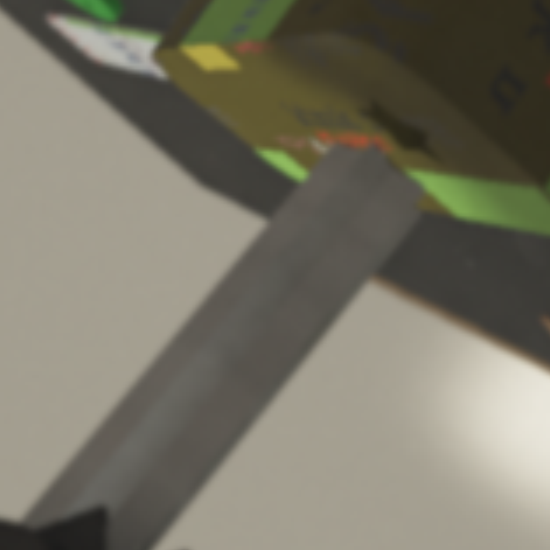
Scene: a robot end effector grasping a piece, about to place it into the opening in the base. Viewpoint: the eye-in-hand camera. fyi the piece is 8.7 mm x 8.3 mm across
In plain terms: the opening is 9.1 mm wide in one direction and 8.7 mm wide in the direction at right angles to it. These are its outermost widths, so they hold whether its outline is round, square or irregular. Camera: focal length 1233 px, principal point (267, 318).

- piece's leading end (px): (387, 171)
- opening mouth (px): (400, 131)
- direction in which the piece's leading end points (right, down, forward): [0.62, -0.76, 0.21]

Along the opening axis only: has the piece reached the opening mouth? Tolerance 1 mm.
no
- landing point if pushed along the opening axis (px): (420, 124)
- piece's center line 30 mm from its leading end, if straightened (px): (154, 500)

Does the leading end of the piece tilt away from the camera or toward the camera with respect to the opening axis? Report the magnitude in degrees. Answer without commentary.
away, 8°

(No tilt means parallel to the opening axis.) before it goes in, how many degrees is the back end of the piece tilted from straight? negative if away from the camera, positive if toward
+8°

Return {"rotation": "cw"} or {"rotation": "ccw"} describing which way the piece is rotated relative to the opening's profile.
{"rotation": "cw"}

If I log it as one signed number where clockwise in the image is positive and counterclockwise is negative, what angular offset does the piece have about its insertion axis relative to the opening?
21°

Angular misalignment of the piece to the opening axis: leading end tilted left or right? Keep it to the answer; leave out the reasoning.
right

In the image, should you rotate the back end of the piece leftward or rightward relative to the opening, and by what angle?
Rightward, 4°

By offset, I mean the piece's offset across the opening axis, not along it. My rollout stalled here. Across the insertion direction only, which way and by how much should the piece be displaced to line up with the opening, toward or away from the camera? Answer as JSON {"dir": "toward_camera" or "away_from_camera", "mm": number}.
{"dir": "away_from_camera", "mm": 5.0}

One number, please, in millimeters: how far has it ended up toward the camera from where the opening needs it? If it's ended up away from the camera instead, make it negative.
+5.0 mm
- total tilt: 9°
